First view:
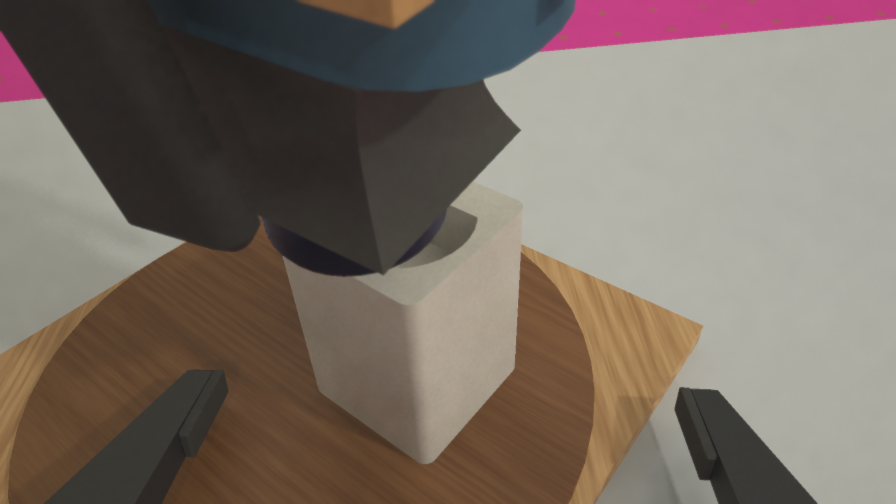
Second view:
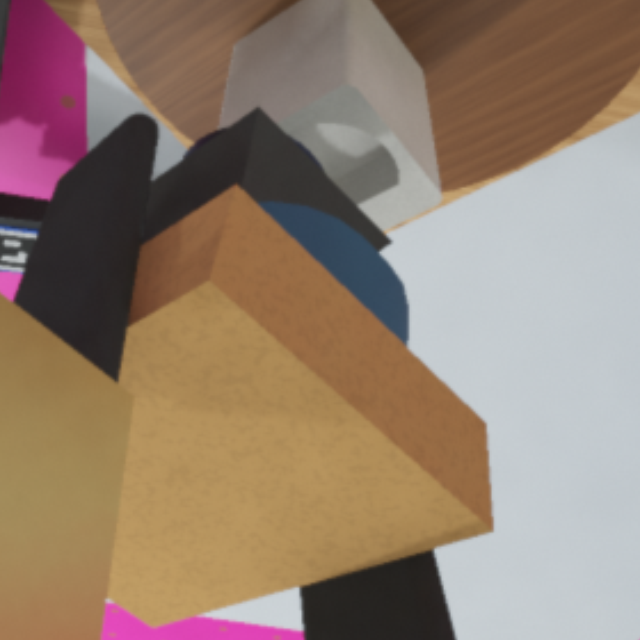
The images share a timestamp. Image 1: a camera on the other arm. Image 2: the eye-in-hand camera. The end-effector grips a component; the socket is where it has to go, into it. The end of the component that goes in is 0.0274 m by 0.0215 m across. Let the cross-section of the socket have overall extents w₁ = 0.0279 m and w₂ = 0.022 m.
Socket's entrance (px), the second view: (326, 182)
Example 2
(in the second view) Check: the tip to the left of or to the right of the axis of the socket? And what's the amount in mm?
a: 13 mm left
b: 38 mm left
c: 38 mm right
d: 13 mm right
a
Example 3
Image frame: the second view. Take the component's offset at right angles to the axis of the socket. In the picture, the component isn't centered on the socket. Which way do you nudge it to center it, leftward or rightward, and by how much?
Rightward, 13 mm
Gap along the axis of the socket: 12 mm
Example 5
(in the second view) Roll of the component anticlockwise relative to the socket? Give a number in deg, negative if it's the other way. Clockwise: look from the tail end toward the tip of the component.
5.2
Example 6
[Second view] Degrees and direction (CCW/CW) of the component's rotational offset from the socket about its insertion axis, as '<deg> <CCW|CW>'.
5.2 CCW
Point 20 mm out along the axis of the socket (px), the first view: (390, 118)
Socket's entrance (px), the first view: (400, 217)
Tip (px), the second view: (253, 186)
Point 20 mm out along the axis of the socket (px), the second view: (325, 253)
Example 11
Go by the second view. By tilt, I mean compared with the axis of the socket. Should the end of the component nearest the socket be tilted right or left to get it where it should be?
left
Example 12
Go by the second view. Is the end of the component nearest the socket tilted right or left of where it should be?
right
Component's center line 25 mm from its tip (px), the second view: (228, 284)
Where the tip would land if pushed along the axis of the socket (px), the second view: (258, 145)
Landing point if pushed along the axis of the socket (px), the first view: (366, 272)
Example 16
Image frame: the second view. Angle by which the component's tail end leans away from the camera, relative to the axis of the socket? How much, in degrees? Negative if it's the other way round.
-0.7
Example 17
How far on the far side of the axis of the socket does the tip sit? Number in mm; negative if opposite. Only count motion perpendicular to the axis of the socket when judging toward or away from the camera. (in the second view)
-8
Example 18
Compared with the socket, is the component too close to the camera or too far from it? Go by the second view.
Too close
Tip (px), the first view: (357, 213)
